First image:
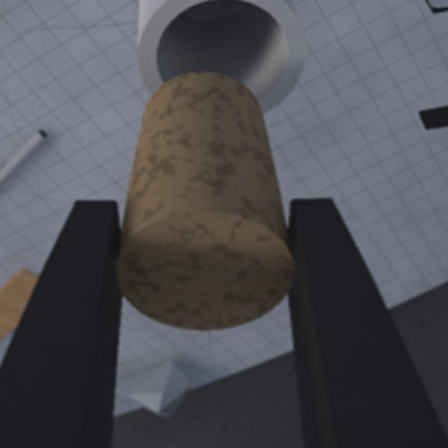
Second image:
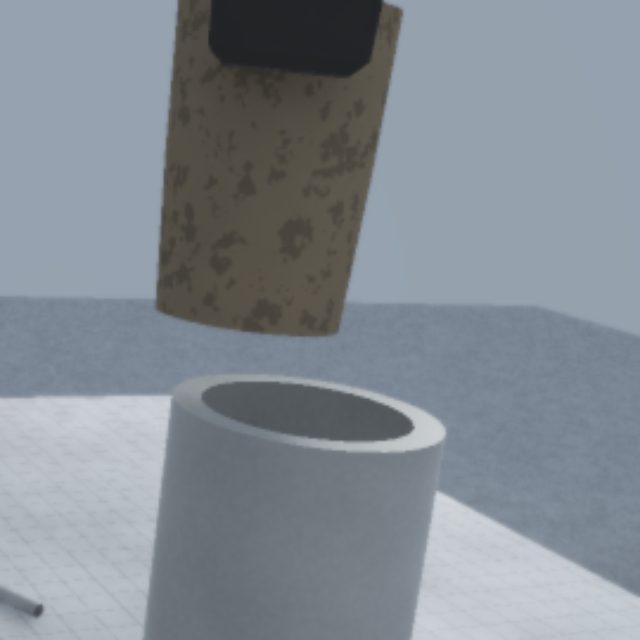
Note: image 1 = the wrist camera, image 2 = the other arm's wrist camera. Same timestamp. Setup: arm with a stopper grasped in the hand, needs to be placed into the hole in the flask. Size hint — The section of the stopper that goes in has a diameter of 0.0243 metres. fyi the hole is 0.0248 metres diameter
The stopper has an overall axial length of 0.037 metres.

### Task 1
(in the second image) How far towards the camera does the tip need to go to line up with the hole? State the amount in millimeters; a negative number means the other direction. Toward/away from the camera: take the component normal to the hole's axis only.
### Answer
3.8

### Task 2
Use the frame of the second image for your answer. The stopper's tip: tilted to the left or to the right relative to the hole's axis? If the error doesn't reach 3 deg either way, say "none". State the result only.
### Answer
none

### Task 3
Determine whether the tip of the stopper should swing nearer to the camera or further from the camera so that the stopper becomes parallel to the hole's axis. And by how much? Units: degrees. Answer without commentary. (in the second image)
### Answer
3 deg further

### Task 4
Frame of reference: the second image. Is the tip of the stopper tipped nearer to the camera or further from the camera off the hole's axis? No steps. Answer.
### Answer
nearer

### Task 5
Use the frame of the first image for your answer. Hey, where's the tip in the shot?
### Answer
(203, 122)

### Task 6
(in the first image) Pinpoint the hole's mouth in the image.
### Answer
(222, 57)

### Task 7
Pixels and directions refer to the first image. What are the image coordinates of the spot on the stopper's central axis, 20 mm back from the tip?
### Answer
(203, 196)

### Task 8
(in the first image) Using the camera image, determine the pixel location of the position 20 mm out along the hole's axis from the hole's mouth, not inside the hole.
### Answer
(232, 121)

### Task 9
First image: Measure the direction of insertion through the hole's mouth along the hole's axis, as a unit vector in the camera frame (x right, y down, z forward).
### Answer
[-0.08, -0.54, 0.84]

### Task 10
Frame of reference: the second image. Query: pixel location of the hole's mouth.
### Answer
(306, 409)

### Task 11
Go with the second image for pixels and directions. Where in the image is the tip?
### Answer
(246, 318)

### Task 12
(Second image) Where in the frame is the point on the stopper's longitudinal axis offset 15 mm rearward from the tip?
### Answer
(263, 194)

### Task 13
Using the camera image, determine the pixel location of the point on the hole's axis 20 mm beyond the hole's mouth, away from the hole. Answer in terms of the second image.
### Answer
(330, 241)

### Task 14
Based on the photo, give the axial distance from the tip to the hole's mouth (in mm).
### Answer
9.1

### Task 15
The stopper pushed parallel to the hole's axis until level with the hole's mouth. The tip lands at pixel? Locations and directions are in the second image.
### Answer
(236, 391)

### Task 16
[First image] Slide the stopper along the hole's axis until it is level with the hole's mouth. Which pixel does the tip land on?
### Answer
(200, 94)

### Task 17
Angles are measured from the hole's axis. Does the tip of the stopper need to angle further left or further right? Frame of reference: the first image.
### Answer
Further left

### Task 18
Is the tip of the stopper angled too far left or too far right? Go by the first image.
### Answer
Too far right

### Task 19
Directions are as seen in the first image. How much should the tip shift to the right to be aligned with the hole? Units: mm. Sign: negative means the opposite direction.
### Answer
5.0

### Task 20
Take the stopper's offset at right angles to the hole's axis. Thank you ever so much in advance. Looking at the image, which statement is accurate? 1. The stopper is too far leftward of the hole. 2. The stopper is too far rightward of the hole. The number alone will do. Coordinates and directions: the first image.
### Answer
1
